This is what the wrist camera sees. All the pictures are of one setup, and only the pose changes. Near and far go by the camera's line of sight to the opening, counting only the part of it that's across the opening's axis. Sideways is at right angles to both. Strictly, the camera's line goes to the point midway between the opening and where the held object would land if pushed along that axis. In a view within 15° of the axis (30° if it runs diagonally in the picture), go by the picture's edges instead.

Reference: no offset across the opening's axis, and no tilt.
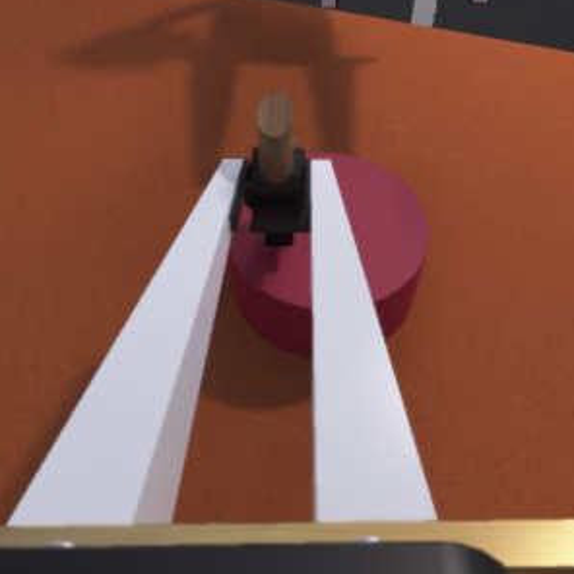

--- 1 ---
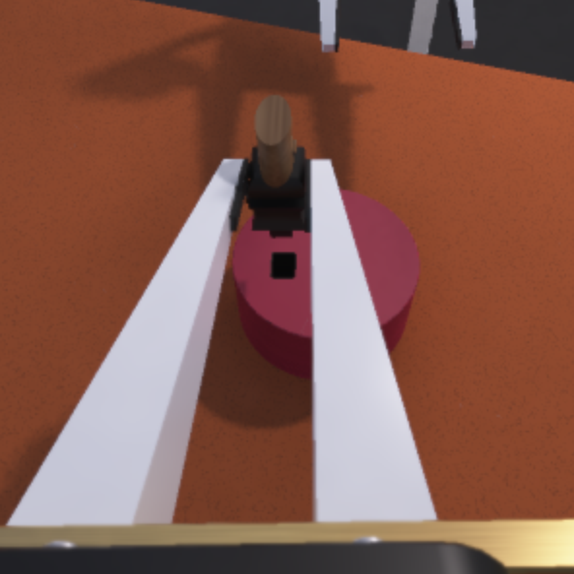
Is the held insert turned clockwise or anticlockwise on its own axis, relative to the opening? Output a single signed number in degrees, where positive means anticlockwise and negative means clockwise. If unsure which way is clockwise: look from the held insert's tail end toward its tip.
0

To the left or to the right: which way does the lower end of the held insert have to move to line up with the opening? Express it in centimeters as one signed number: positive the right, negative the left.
0.00

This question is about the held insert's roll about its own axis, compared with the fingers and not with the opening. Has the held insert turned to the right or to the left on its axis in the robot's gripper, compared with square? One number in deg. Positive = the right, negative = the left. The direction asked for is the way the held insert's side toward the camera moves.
0
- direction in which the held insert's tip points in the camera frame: [-0.01, 0.65, 0.76]

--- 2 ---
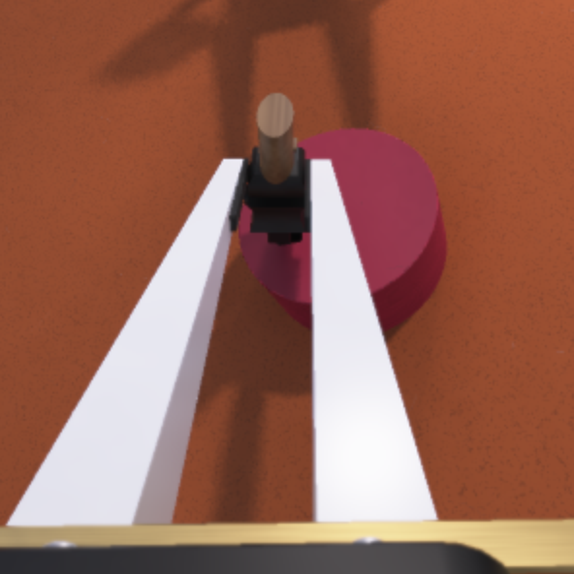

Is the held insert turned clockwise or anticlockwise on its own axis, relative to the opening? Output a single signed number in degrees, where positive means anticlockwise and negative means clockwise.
0

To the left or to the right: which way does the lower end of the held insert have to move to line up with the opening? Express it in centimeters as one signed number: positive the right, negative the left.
0.38

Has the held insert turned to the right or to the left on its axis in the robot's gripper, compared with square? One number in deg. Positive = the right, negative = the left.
0
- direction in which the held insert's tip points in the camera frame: [-0.03, 0.72, 0.70]

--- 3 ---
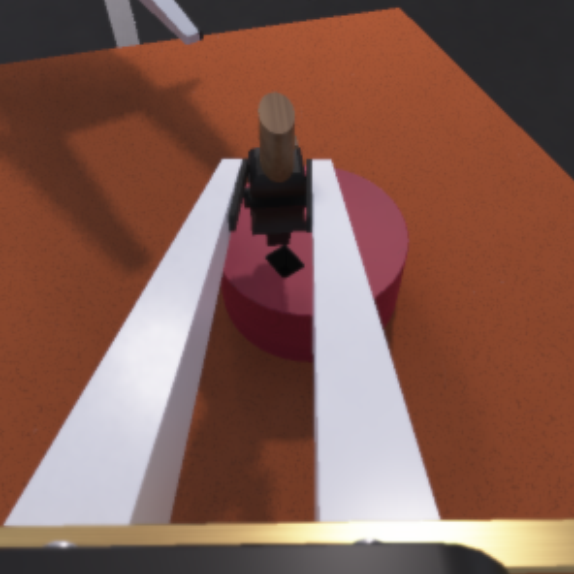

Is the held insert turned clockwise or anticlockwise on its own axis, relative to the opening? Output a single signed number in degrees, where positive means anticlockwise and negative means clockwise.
-30

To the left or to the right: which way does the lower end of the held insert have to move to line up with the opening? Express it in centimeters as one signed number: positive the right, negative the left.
0.23

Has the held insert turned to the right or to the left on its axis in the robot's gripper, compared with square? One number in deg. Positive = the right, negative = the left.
8
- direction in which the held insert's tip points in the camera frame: [-0.05, 0.75, 0.66]

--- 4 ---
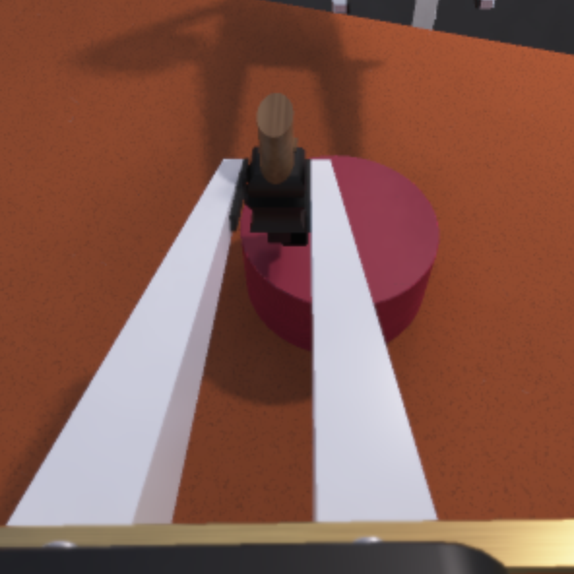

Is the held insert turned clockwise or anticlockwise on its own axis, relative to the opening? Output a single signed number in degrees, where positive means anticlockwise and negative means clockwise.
0

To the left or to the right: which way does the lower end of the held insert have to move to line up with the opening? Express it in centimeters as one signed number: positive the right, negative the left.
0.58

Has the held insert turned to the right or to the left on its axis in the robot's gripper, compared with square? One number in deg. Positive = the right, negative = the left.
0
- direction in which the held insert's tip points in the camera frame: [-0.03, 0.72, 0.70]

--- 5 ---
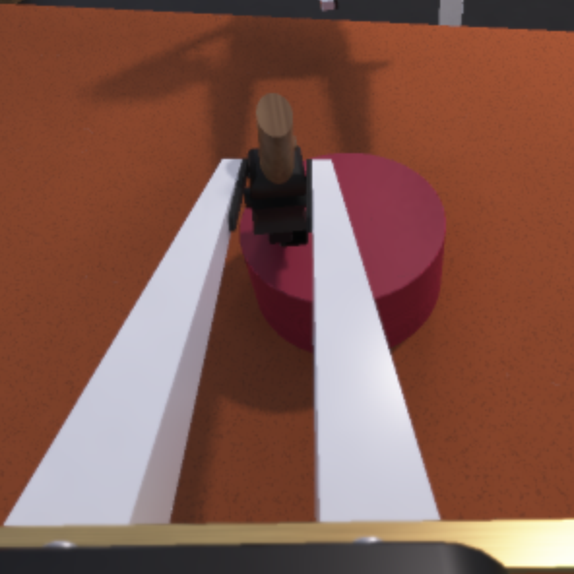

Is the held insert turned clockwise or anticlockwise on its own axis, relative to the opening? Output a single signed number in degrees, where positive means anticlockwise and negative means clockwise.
8

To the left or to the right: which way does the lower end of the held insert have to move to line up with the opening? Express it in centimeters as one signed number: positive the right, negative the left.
0.56

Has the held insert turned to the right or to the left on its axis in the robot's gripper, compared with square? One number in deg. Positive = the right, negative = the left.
8
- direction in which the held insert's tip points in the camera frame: [-0.03, 0.72, 0.70]

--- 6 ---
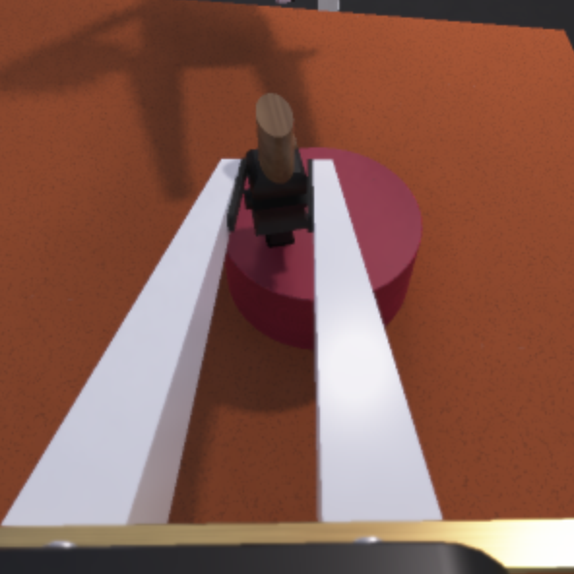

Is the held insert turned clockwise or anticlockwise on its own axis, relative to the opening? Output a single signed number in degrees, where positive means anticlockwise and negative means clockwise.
0

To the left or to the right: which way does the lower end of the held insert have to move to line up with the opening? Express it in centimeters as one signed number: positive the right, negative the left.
-0.03

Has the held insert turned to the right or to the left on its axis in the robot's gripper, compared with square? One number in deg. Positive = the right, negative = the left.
12
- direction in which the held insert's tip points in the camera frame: [-0.03, 0.72, 0.70]
